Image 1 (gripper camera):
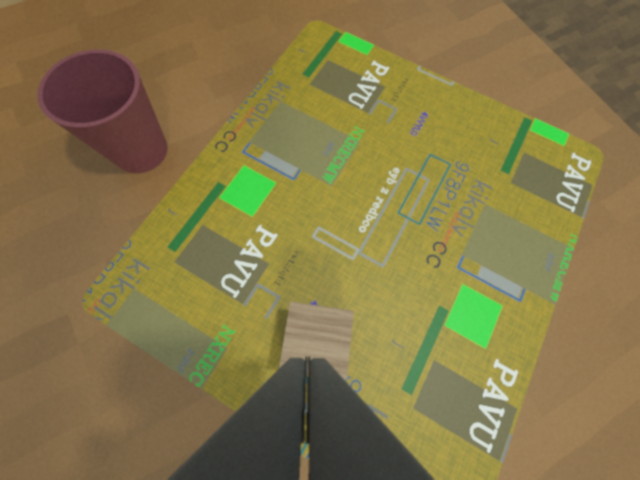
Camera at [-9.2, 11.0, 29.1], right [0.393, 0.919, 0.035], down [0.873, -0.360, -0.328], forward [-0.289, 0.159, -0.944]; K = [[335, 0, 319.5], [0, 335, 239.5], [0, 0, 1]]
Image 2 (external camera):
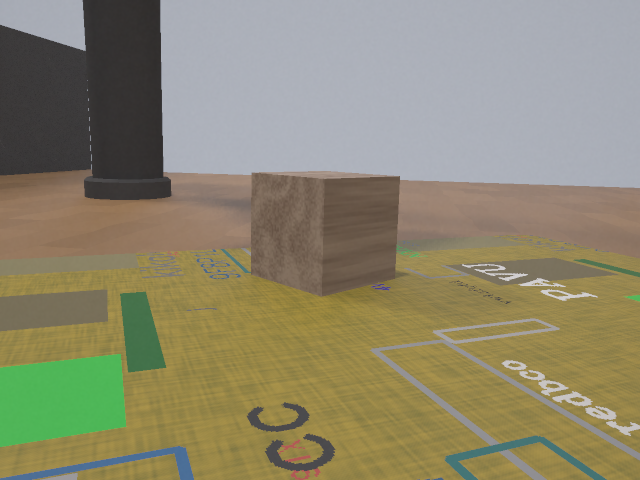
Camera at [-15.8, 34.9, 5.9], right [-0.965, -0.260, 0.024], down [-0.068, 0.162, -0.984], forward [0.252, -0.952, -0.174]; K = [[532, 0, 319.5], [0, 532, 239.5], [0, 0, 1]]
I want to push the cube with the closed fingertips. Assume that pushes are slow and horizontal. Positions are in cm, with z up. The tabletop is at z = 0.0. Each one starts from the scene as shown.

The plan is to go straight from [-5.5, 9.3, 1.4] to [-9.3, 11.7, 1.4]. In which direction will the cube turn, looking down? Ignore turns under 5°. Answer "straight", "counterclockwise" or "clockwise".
straight

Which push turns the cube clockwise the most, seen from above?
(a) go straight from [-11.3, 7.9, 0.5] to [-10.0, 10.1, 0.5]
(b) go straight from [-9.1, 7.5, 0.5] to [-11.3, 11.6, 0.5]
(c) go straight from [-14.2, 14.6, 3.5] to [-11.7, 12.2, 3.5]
(b)

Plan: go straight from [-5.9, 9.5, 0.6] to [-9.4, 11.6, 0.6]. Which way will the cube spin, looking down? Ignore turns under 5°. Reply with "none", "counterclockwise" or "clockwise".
none

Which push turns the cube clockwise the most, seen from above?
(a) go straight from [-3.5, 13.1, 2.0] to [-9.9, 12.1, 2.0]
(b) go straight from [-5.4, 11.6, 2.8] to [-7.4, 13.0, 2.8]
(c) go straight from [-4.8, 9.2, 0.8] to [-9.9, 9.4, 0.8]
(c)
